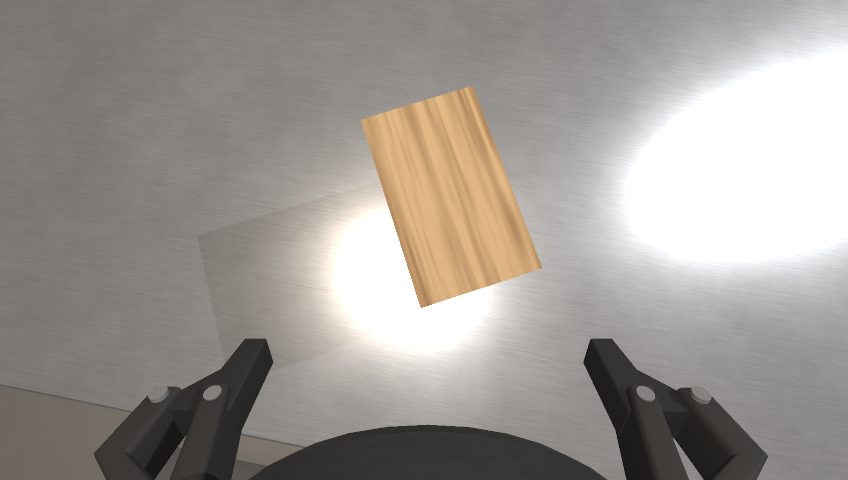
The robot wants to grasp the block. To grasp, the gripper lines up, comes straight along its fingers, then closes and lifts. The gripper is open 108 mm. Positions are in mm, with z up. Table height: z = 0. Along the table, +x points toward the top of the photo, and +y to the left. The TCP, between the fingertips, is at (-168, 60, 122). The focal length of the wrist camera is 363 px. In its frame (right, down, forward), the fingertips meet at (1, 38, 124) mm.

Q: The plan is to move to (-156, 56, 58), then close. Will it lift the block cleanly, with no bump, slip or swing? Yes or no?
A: No
